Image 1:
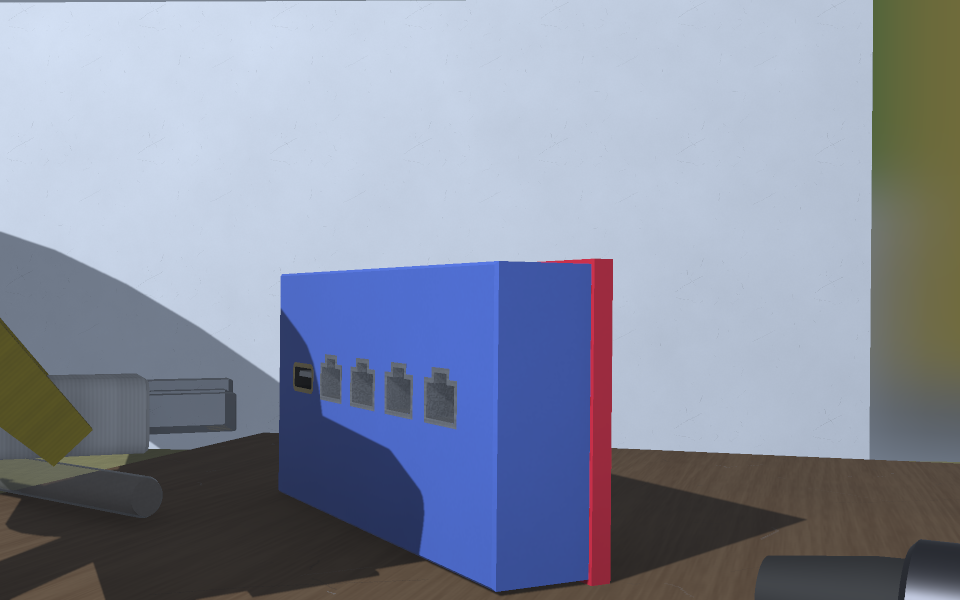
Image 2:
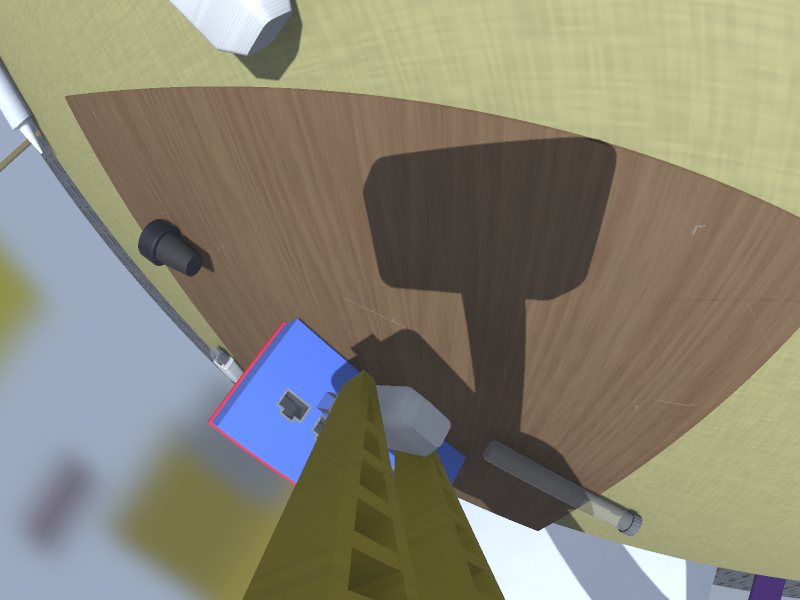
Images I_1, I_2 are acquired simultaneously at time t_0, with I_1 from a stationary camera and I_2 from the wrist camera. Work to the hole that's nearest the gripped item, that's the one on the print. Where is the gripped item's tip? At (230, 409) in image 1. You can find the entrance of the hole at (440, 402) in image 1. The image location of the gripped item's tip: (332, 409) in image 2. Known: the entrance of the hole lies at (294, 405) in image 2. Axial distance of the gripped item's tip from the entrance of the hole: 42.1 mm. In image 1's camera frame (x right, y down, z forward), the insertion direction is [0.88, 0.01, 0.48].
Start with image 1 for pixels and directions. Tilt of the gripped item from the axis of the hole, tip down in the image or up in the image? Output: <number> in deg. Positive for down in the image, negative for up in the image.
0
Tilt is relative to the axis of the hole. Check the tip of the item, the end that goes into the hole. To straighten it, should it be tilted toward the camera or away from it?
Away from it
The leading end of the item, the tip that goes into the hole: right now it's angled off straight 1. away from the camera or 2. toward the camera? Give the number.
2
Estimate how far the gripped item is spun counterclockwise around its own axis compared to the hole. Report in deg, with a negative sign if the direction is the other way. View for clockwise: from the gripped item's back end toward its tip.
0
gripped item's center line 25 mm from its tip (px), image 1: (82, 413)
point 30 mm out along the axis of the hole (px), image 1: (295, 407)
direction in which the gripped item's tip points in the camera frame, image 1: [0.92, 0.00, 0.39]
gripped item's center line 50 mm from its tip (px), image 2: (430, 424)
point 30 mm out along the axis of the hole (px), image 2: (320, 407)
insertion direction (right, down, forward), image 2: [-0.54, 0.20, 0.81]
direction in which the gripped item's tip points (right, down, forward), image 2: [-0.62, 0.13, 0.78]
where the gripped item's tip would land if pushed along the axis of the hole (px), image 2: (293, 406)
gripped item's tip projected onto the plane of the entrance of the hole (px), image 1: (440, 401)
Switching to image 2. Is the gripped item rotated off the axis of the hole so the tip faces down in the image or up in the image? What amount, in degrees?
up, 3°
